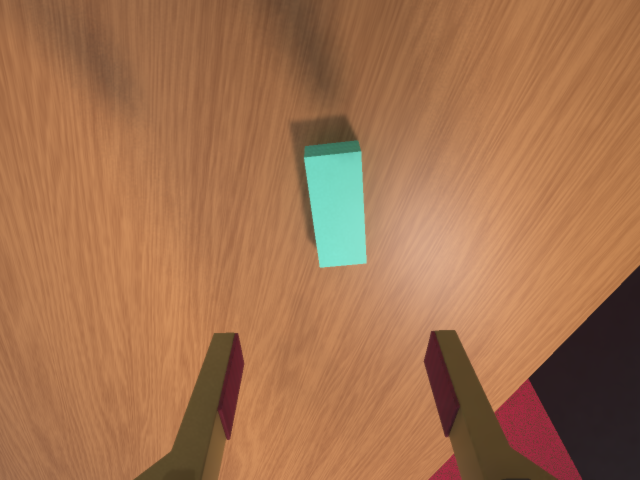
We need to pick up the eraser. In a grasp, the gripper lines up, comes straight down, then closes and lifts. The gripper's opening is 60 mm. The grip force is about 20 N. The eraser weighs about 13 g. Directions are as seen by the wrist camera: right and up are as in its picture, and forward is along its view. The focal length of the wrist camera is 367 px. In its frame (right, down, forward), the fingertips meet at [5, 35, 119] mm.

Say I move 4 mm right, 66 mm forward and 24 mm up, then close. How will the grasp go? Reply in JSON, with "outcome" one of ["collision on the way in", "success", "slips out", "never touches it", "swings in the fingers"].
{"outcome": "success"}
